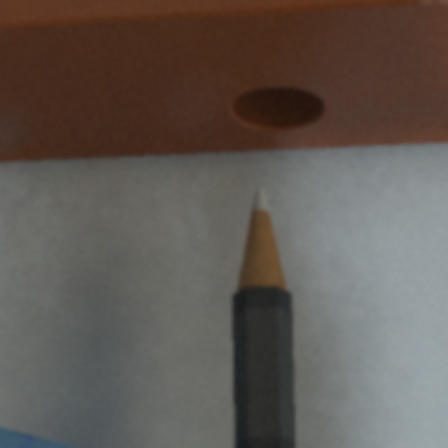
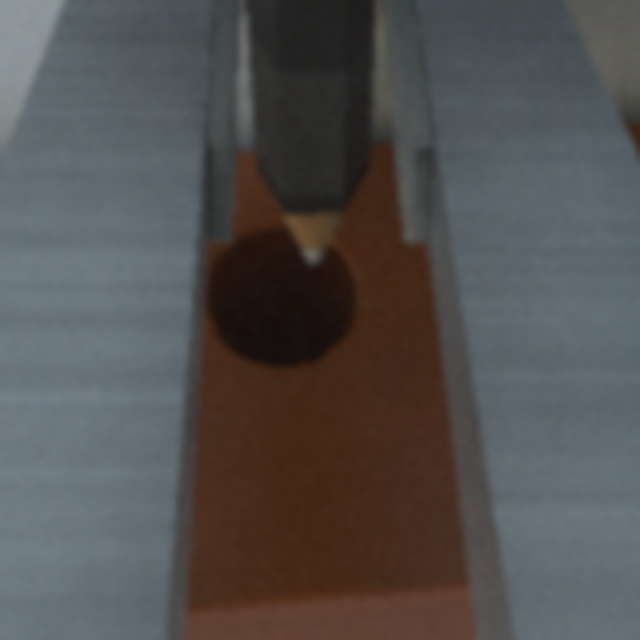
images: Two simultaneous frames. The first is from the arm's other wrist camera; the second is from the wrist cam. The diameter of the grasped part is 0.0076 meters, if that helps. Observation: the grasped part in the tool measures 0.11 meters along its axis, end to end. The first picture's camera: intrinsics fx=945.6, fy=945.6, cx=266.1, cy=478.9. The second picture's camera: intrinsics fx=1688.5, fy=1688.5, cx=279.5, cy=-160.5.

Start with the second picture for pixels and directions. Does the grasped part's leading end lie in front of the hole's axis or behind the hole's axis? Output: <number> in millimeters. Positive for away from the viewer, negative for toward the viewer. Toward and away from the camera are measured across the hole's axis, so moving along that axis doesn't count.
-2

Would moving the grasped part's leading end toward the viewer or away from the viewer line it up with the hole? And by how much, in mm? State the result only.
away, 2 mm

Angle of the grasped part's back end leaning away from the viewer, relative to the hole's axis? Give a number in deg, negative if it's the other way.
-2

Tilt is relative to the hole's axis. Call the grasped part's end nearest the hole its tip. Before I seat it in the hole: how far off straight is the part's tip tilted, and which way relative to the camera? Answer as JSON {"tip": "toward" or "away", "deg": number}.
{"tip": "away", "deg": 2}

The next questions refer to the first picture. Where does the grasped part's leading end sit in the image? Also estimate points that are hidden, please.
[259, 185]

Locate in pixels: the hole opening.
[277, 110]

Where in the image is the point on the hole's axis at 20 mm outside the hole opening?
[279, 260]

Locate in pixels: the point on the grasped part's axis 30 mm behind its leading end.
[264, 418]

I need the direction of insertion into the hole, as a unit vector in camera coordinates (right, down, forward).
[-0.01, -1.00, 0.07]

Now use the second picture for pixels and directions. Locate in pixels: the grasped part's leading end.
[314, 257]

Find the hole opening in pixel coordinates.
[282, 293]

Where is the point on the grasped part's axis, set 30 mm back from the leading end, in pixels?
[311, 46]

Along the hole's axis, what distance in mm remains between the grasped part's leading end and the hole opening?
11 mm

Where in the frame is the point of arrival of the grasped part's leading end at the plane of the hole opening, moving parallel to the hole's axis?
[313, 319]

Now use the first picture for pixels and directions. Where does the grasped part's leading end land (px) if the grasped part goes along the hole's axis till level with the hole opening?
[258, 102]

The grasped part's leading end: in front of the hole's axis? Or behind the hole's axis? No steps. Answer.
in front

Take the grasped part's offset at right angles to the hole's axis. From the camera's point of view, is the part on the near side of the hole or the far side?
The near side.
